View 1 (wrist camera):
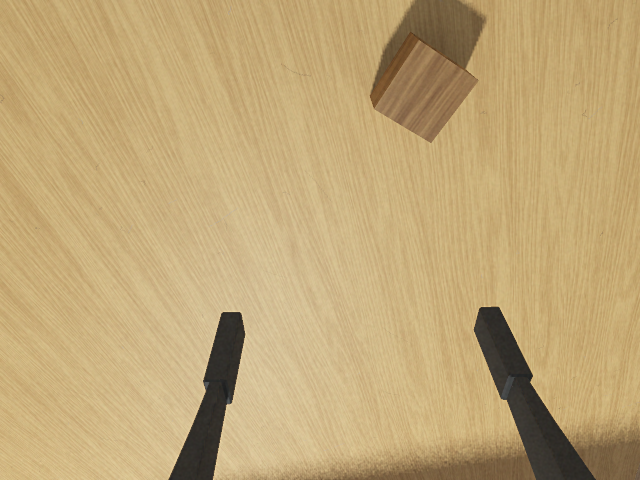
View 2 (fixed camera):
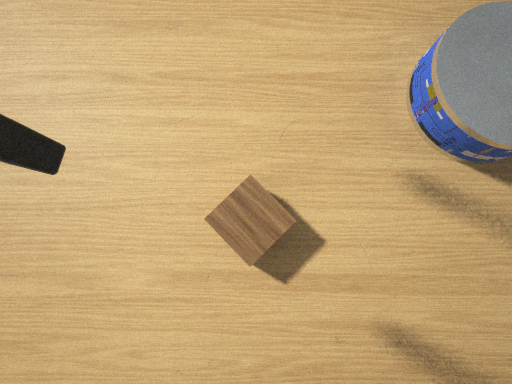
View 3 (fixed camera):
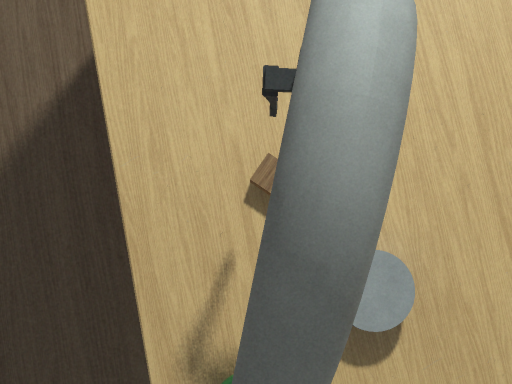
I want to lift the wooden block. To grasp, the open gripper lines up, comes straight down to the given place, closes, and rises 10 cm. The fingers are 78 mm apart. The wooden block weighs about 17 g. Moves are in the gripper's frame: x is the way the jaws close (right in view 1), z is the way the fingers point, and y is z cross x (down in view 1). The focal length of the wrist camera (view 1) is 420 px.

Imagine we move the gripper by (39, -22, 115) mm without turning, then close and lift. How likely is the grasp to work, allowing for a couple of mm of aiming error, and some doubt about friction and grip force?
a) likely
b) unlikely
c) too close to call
b

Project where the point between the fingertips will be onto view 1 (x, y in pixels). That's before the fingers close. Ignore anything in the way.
(417, 129)

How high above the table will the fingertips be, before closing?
11 mm

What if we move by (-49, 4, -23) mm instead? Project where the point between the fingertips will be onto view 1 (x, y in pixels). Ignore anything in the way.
(201, 390)

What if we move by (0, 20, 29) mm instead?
(352, 304)

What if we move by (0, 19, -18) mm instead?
(361, 401)

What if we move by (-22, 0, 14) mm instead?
(295, 293)
